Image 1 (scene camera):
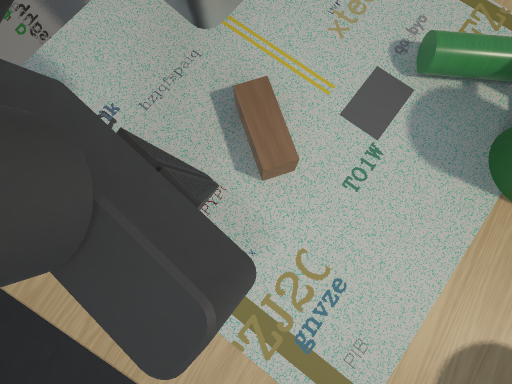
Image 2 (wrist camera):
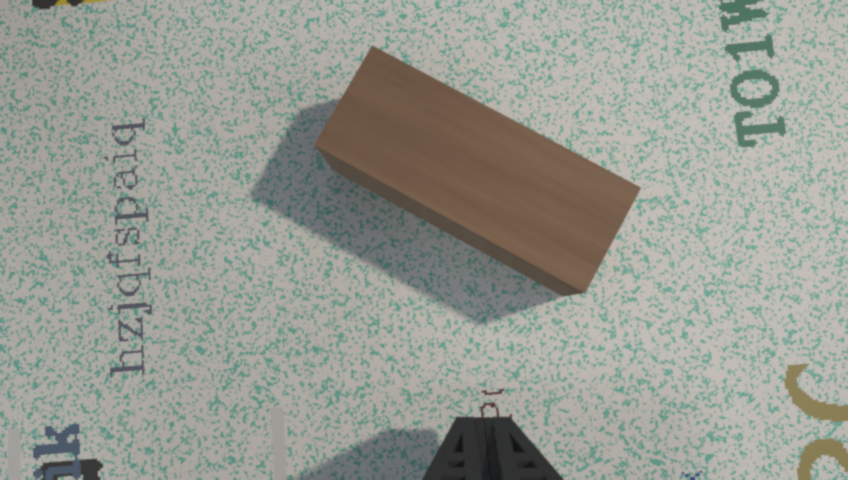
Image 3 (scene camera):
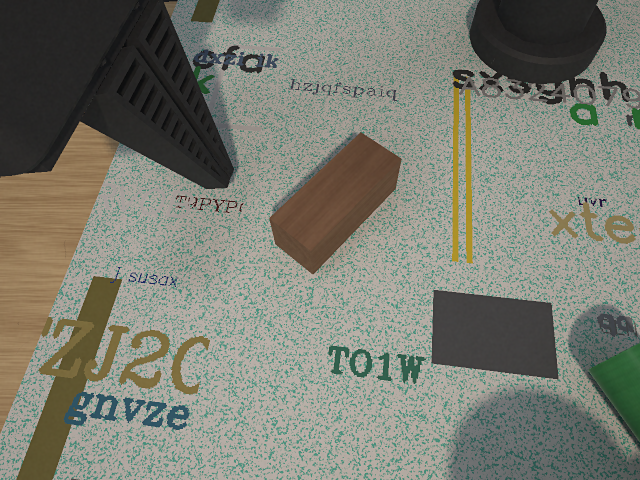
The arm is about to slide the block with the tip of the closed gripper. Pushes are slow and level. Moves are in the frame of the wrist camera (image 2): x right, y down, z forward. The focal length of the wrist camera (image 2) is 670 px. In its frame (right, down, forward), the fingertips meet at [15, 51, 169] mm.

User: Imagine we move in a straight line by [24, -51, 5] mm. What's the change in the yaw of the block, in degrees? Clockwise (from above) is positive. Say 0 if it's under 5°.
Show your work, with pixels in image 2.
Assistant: The push goes from [482, 443] to [572, 242].
In image 2, it goes mostly up.
The center of mass is at [473, 178]. Projected to the push's height, it's at [474, 173].
The push's line passes right of the center of mass.
Pushing up, right of the center of mass, turns it counterclockwise.
Answer: -21
